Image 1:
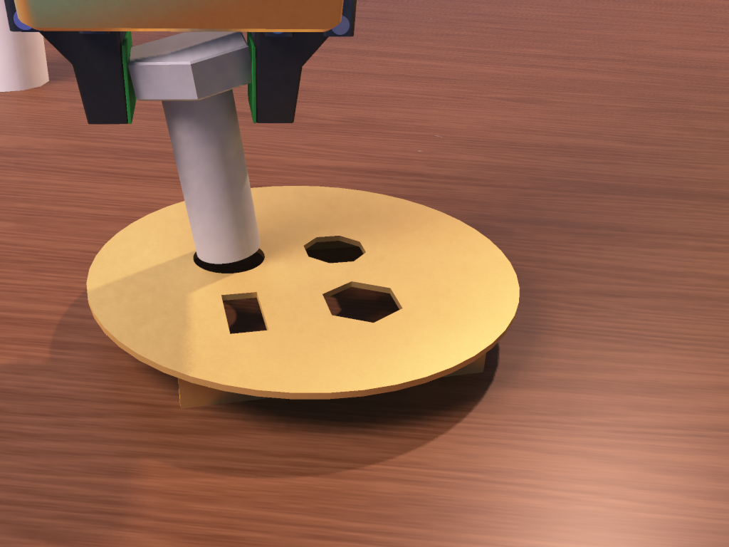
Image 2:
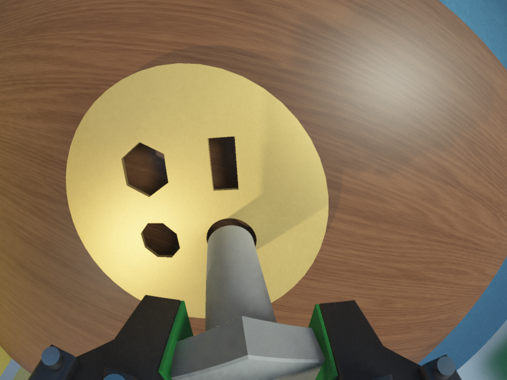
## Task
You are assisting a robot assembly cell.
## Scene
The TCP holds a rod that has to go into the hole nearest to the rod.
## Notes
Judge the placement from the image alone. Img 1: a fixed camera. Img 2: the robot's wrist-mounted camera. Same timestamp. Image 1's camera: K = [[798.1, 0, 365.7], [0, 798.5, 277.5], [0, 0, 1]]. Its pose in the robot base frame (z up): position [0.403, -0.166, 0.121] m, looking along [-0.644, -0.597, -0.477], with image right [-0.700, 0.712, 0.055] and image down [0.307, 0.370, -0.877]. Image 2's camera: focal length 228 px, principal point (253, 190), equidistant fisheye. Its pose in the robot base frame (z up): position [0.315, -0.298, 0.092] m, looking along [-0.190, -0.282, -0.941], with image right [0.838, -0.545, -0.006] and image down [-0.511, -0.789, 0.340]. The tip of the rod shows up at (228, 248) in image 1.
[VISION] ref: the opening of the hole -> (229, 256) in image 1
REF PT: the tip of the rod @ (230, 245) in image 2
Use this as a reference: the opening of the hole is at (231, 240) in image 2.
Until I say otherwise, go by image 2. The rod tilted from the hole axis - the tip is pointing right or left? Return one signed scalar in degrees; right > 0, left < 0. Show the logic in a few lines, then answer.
Tip at (230, 245)
50 mm back along its center line: (246, 360)
If it were straight, that would be at (212, 361)
The difference has a component of 33.0 px right
At about 4.39 px/mm, that's 33.0 / 4.39 = 7.5 mm
Its tail end leans asin(7.5 / 50) = 9° that way, so its tip points left
Answer: -9
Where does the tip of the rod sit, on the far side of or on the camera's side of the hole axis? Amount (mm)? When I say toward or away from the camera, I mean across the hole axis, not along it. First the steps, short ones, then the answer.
Image 2: tip at (230, 245), hole at (231, 240)
Image 1: tip at (228, 248), hole at (229, 256)
Let g be the gap along the axis, d the offset away from image 2's camera, and s the offset to the right in image 2
s ≈ 0.1 mm
In image 2 it looks 2.0 mm out along the axis: 0.55 g + 0.84 d = 2.0
In image 1 it looks 2.5 mm out along the axis: 0.89 g + 0.45 d + 0.06 s = 2.5
Solving: g = 2.4 mm, d = 0.8 mm
Answer: far side, 0.8 mm
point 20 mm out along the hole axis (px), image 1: (227, 192)
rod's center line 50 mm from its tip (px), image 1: (193, 77)
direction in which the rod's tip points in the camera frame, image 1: [0.09, 0.86, 0.50]
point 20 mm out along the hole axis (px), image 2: (225, 272)
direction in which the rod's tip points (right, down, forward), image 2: [-0.15, -0.34, 0.93]
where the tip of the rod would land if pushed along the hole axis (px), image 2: (231, 242)
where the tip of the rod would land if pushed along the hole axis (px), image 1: (229, 255)
